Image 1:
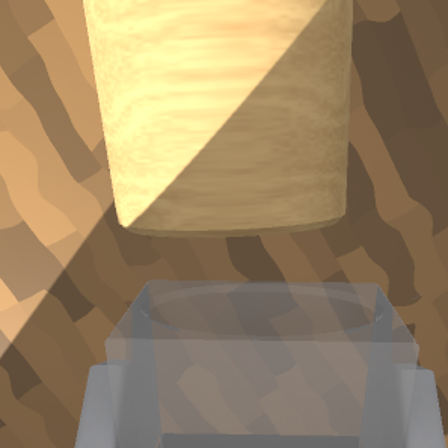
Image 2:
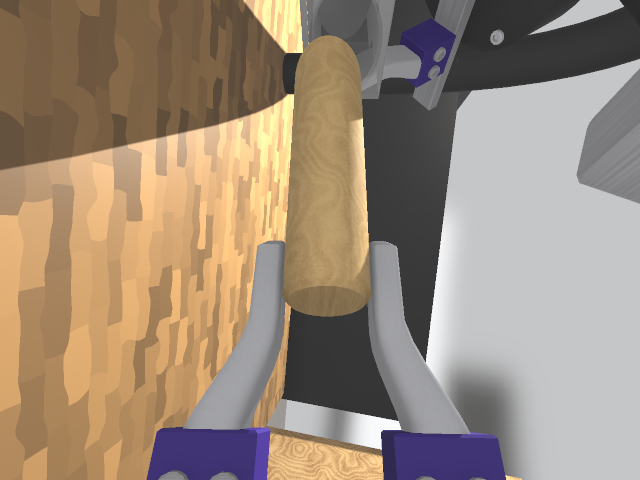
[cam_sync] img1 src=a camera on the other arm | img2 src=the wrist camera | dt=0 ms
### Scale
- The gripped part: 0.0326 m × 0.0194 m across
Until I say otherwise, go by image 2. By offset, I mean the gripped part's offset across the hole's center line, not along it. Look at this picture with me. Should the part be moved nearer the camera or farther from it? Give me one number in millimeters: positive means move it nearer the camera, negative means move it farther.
+4.3 mm

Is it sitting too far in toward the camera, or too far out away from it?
Too far out away from it

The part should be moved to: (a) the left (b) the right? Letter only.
b

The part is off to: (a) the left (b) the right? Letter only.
a

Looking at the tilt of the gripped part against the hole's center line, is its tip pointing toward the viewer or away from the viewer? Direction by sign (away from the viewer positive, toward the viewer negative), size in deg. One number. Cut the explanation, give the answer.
-3

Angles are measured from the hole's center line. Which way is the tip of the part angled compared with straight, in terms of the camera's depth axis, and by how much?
Toward the camera, 3°

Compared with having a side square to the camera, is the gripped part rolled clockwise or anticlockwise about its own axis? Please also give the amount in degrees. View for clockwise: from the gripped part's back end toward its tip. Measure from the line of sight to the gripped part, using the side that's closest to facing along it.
0 degrees

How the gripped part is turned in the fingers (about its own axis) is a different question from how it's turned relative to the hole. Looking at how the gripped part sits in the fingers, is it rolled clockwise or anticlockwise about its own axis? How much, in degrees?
0 degrees
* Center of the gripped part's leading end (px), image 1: [232, 224]
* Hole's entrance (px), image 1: [262, 306]
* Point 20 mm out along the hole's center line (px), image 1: [264, 158]
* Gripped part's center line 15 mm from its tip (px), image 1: [225, 108]
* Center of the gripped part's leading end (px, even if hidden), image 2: [327, 84]
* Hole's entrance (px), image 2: [344, 47]
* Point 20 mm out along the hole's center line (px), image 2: [346, 94]
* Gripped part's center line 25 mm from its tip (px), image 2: [327, 153]
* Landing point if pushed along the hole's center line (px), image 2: [328, 61]
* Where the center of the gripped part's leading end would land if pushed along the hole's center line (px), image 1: [233, 294]

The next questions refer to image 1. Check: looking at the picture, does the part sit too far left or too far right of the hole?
Too far left

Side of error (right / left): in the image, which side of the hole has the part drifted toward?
Left
